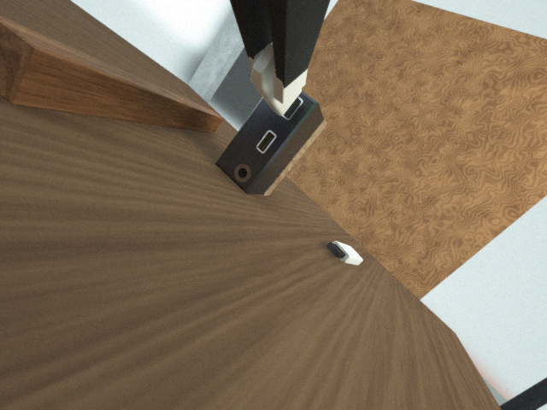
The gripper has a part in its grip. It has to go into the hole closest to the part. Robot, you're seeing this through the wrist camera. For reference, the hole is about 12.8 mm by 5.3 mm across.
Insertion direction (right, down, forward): [0.32, -0.04, 0.95]
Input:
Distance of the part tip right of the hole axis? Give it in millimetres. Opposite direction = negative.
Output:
0.2
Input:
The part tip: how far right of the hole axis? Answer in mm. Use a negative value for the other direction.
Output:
0.2
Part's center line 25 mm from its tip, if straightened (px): [279, 90]
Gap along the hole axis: 2.3 mm
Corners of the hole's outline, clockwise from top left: [295, 96], [301, 101], [288, 118], [282, 113]
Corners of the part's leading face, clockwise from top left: [294, 98], [300, 102], [287, 118], [282, 114]
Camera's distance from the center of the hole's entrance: 15.2 cm
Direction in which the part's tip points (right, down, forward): [0.29, -0.01, 0.96]
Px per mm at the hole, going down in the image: 1.6
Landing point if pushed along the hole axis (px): [292, 109]
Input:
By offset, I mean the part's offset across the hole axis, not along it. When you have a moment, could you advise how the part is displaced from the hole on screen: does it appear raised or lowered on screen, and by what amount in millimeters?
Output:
Lowered, 1.2 mm
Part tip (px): [291, 108]
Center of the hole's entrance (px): [291, 107]
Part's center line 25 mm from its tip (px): [280, 88]
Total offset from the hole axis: 1.2 mm
